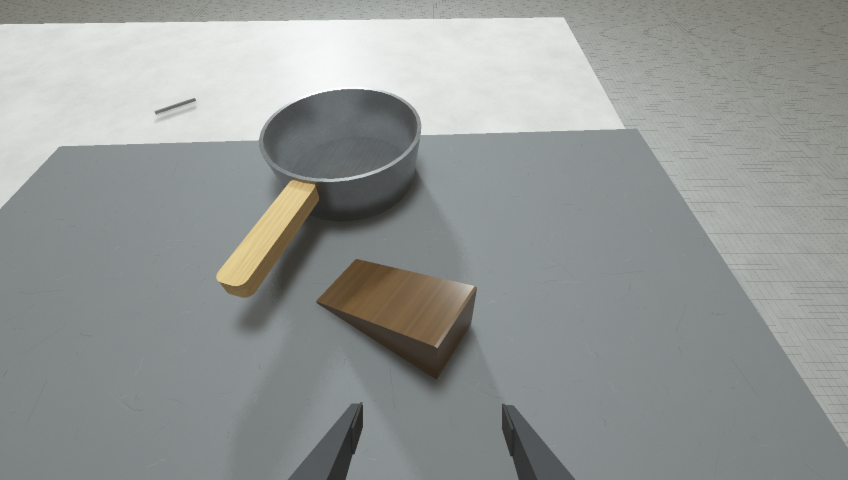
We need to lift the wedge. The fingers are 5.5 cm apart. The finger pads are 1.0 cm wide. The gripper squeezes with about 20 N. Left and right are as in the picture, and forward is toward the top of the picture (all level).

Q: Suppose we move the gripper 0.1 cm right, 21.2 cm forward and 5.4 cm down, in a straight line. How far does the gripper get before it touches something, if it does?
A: About 20.1 cm

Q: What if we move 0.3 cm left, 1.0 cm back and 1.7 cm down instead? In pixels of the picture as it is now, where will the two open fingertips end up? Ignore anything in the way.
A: (360, 451) and (492, 453)
